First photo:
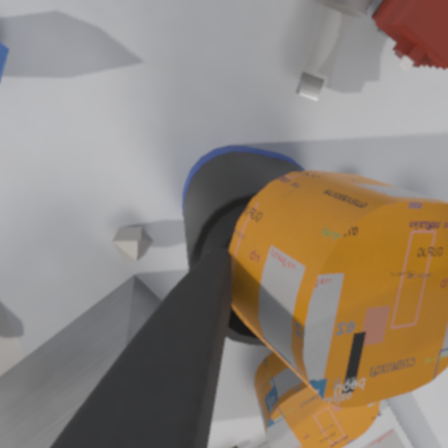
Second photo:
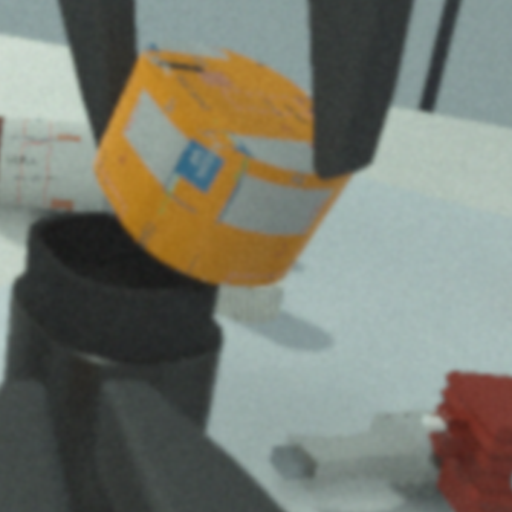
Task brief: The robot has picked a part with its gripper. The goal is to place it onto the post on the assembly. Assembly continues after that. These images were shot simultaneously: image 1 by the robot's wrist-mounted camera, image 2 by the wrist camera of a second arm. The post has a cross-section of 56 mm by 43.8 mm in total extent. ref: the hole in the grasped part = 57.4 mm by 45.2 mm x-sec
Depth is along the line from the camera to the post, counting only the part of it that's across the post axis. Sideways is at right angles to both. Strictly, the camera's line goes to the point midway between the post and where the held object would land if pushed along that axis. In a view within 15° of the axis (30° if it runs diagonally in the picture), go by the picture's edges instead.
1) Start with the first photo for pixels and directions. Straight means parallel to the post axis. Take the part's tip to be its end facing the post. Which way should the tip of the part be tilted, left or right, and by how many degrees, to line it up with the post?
Right, 19 degrees
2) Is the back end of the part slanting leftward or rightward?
It slants rightward.
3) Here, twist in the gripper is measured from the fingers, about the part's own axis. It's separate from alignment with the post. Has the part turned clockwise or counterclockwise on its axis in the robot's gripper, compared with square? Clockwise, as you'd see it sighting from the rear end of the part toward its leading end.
clockwise
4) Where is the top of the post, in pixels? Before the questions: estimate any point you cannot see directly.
(291, 288)
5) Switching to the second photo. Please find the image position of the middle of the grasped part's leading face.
(188, 210)
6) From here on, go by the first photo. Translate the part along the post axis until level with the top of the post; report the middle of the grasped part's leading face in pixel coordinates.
(308, 237)
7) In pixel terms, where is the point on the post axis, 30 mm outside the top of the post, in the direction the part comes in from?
(321, 350)
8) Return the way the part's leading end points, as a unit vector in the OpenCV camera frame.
[-0.54, -0.19, 0.82]
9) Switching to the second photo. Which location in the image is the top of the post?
(120, 249)
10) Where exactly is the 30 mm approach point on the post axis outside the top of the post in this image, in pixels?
(134, 140)
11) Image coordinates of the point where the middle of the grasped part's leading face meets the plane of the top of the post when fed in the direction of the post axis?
(183, 245)
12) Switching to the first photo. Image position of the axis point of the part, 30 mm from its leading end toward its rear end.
(395, 295)
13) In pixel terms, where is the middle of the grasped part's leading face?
(318, 252)
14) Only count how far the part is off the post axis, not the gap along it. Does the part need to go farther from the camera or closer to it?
Farther from the camera, by 13.2 mm.
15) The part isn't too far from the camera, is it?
No, it isn't.
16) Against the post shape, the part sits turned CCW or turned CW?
CCW
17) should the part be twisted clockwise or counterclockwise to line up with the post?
clockwise
